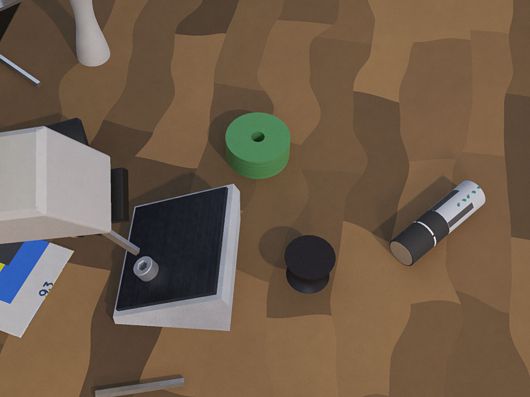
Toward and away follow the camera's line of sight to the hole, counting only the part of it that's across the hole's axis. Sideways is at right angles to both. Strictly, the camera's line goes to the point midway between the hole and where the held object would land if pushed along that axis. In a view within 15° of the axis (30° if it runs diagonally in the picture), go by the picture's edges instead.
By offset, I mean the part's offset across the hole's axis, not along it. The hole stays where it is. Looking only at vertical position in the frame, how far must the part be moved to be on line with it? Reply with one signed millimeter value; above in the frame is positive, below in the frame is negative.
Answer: -3.5 mm

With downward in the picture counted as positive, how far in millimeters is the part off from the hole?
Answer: -3.5 mm

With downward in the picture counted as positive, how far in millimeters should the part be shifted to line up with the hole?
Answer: +3.5 mm

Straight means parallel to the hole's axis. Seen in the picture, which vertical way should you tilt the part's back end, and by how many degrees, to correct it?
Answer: Up, 7°

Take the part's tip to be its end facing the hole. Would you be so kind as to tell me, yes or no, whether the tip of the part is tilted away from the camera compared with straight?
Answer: No
